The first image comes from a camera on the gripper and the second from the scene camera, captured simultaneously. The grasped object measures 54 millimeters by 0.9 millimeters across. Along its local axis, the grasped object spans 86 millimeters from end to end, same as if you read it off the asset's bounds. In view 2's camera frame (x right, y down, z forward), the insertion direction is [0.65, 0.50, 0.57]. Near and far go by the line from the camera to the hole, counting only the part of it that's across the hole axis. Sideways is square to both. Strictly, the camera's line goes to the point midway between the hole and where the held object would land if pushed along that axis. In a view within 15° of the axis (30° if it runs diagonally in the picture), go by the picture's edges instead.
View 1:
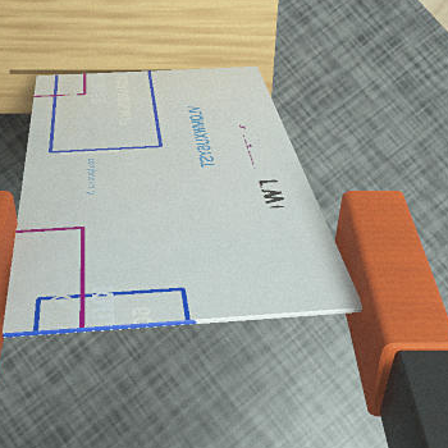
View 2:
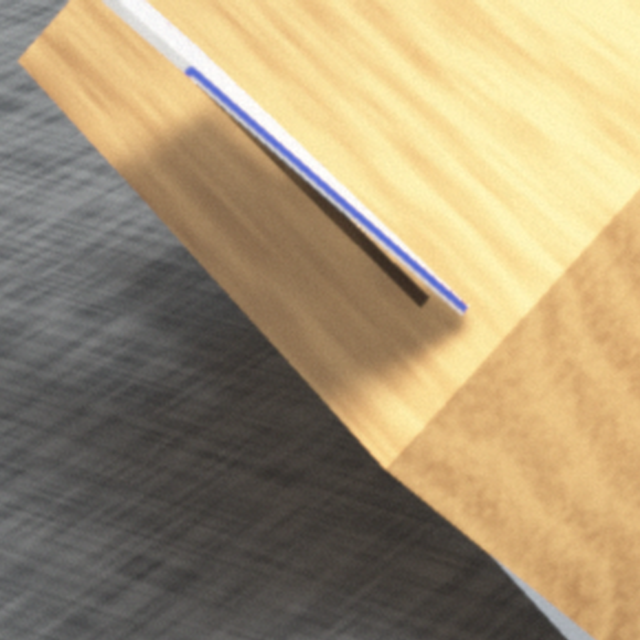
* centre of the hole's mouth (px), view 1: [118, 72]
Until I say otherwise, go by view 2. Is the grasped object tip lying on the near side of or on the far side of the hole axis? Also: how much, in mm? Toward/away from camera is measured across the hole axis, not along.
near side, 7.8 mm
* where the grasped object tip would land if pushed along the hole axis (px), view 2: [351, 199]
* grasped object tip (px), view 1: [148, 72]
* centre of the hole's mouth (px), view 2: [304, 182]
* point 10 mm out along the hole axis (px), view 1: [115, 90]
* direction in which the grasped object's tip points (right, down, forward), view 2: [0.60, 0.46, 0.65]
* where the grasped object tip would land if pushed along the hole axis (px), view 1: [148, 65]
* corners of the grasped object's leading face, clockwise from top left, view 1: [42, 75], [251, 66], [251, 69], [42, 78]
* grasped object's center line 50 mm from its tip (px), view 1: [165, 187]
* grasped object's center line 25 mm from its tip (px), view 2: [138, 12]
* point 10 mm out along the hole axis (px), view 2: [230, 118]
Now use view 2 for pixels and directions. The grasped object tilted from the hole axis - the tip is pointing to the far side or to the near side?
far side
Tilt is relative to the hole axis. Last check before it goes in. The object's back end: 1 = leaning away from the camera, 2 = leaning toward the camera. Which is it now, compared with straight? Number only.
2
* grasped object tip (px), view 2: [321, 172]
